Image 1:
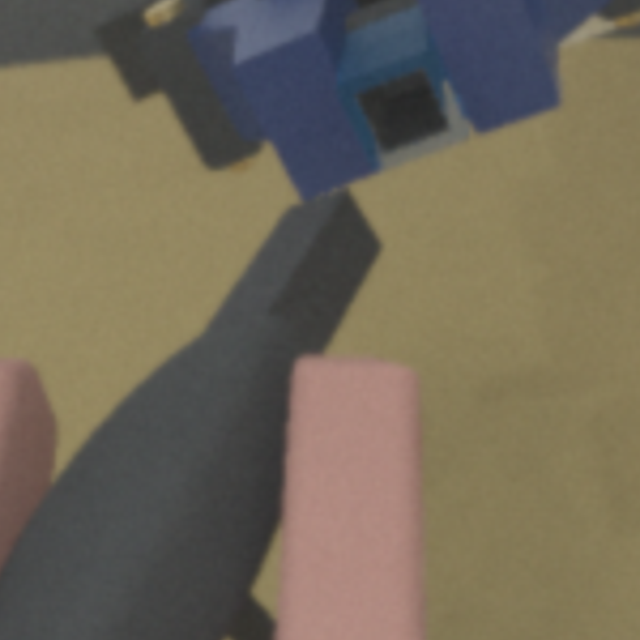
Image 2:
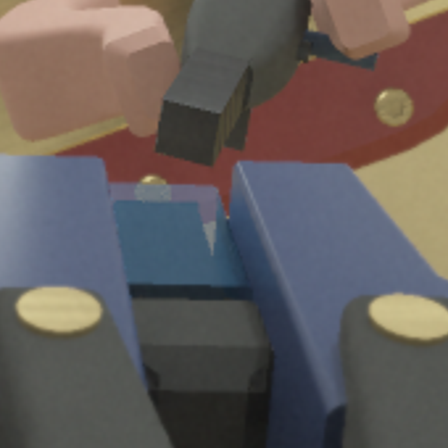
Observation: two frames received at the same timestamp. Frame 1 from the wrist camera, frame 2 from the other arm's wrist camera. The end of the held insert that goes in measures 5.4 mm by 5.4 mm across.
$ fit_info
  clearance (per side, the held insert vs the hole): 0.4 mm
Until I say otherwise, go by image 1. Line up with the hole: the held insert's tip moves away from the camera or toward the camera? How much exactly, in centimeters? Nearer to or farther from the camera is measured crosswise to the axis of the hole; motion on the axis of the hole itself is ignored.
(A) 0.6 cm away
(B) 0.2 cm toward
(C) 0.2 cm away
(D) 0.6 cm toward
B
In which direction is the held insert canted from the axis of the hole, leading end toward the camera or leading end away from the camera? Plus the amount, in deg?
Toward, 10°
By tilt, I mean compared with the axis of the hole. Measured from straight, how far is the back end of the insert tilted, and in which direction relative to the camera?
10°, away from the camera
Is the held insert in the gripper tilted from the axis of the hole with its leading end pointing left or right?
Right
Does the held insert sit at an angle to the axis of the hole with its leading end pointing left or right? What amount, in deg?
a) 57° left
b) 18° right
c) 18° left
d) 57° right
b
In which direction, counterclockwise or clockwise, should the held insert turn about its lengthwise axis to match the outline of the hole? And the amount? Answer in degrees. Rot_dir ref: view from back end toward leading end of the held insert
Clockwise, 5°
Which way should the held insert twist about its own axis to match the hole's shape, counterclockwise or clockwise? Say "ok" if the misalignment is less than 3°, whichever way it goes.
Clockwise
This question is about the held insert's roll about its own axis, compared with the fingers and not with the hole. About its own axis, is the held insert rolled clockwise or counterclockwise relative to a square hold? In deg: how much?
Counterclockwise, 30°
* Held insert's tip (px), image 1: (336, 224)
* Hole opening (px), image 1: (403, 112)
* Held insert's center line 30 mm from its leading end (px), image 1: (143, 544)
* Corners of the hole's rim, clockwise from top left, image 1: (357, 95), (422, 69), (448, 129), (384, 154)
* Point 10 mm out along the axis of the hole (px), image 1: (404, 158)
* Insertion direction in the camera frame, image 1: [0.01, -0.62, 0.78]
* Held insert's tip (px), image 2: (187, 133)
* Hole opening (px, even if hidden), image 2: (153, 240)
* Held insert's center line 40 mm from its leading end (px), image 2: (263, 3)
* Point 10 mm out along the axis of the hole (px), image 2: (139, 181)
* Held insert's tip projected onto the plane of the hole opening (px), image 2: (220, 234)
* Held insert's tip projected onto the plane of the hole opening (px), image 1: (347, 127)
